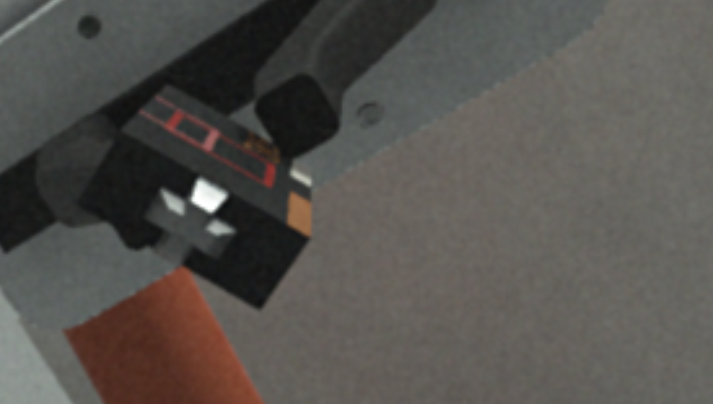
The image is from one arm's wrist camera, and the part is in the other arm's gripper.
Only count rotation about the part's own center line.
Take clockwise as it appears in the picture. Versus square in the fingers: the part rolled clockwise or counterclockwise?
counterclockwise
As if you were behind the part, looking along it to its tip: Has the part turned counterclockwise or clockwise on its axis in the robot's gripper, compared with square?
clockwise
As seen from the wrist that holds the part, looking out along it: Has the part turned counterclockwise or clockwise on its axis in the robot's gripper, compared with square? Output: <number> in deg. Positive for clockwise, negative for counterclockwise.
28
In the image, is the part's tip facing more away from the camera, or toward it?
toward
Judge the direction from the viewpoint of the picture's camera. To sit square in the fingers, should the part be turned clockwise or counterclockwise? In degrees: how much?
clockwise, 28°
